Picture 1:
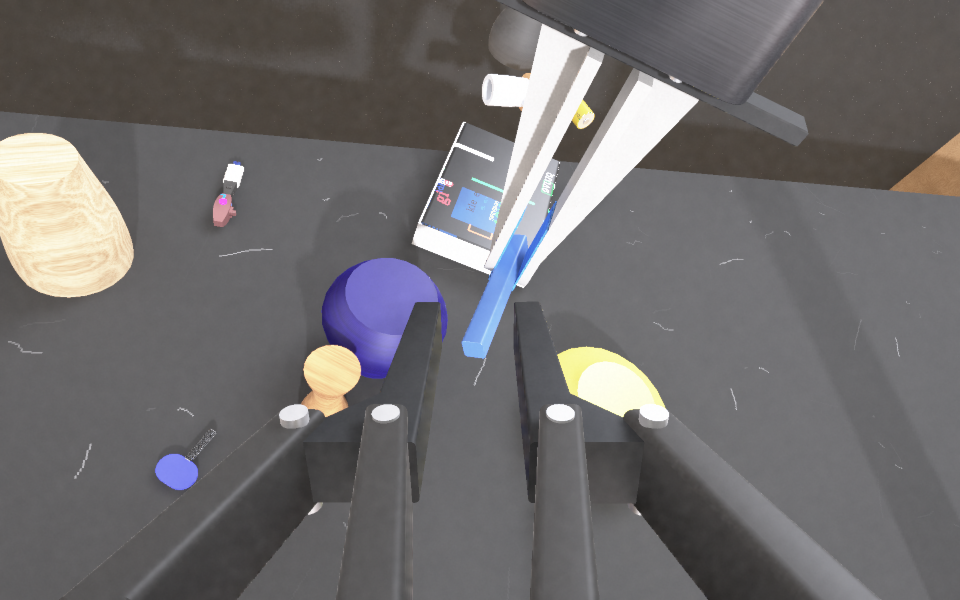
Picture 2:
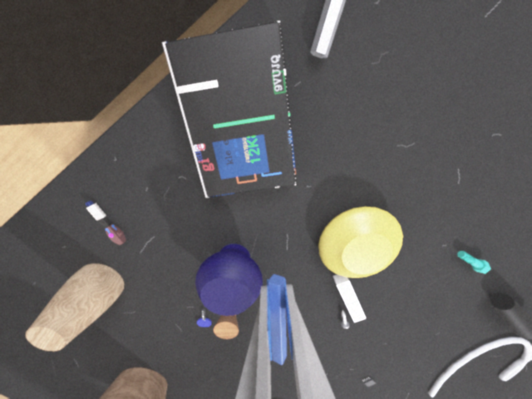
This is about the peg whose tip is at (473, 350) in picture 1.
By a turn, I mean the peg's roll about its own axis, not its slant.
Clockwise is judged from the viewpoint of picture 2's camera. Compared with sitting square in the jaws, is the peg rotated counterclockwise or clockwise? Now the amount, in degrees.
Clockwise, 29°
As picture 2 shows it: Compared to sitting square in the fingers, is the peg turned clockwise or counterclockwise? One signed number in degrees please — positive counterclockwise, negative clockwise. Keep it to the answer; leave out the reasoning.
-29
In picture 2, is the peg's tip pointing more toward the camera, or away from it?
Away
